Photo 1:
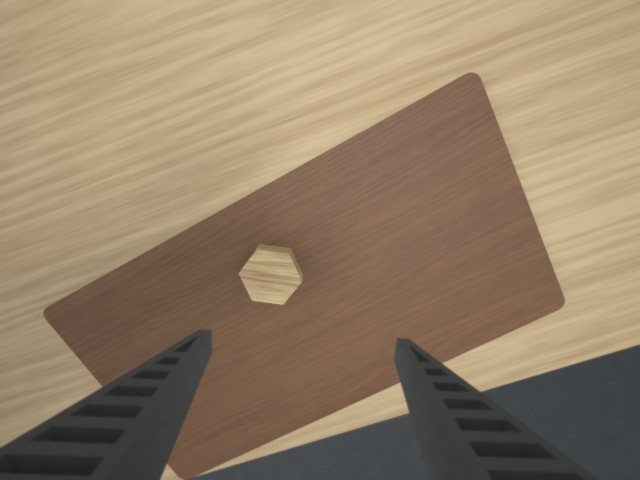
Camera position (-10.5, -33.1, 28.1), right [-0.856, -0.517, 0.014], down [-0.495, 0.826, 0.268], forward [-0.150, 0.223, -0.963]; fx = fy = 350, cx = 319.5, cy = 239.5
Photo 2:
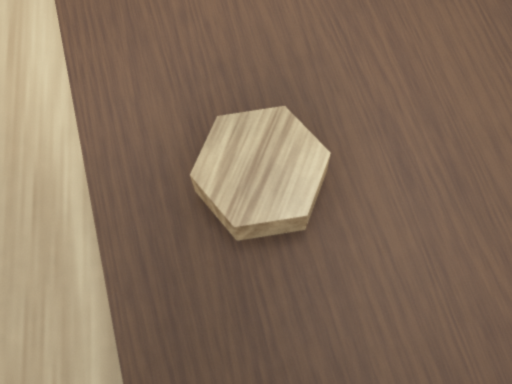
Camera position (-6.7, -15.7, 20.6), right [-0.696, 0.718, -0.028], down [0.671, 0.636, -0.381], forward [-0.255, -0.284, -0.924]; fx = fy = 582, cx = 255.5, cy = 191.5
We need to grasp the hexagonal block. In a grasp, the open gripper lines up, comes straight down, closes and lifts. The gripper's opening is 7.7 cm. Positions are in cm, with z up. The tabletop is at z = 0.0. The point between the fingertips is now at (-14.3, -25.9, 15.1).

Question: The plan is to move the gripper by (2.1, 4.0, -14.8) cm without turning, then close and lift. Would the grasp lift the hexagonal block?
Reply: Yes.

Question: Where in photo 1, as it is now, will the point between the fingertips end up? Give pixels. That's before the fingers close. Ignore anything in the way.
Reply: (263, 272)

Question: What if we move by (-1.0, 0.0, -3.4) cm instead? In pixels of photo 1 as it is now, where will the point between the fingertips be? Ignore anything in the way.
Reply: (322, 316)

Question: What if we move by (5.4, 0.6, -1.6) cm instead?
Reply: (194, 280)

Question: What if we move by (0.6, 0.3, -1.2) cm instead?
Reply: (290, 329)

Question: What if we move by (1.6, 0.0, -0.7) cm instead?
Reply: (271, 319)

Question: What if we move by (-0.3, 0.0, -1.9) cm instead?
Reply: (310, 324)

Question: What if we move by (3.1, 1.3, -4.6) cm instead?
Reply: (245, 289)

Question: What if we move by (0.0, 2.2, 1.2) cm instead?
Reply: (276, 402)

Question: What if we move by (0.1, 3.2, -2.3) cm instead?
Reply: (271, 367)
